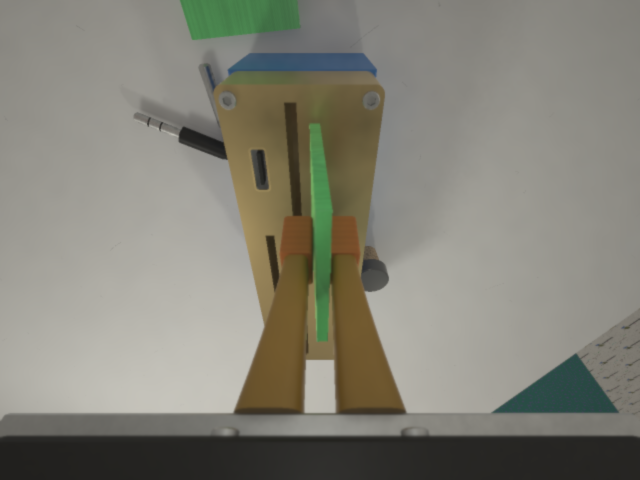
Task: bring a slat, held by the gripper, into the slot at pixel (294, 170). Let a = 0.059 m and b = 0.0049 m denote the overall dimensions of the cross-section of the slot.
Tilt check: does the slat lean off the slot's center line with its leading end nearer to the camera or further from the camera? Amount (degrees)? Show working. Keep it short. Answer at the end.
Leading end at (315, 186)
50 mm back along its center line: (320, 260)
If it were straight, that would be at (313, 261)
The difference has a component of 0.6 px nearer to the camera
At about 2.14 px/mm, that's 0.6 / 2.14 = 0.3 mm
Its rear end leans asin(0.3 / 50) = 0° that way
Answer: 0°
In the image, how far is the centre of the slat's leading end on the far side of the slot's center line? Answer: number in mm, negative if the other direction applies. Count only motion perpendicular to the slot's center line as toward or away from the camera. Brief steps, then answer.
Leading end at (315, 186), slot at (294, 170)
Gap along the axis ≈ 3.3 mm
Pushed straight in, it lands at (315, 183)
Its miss has a component of 10.8 px further from the camera
Scale that way ≈ 1.91 px/mm
Offset = 10.8 / 1.91 = 5.7 mm
Answer: 5.7
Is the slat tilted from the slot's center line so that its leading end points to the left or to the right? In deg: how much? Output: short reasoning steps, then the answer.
Leading end at (315, 186)
50 mm back along its center line: (320, 260)
If it were straight, that would be at (313, 261)
The difference has a component of 7.1 px to the right
At about 2.95 px/mm, that's 7.1 / 2.95 = 2.4 mm
Its rear end leans asin(2.4 / 50) = 3° that way, so its leading end points to the left
Answer: Left, 3°
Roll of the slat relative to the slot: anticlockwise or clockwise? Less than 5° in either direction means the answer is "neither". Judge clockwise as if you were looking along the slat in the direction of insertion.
neither
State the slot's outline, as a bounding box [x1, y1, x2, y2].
[284, 102, 302, 221]
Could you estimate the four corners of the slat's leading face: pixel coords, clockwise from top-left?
(309, 123), (319, 123), (319, 234), (312, 235)
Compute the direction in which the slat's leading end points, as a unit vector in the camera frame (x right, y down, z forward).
[-0.05, -0.64, 0.76]
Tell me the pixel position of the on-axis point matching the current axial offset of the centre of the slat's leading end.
(293, 173)
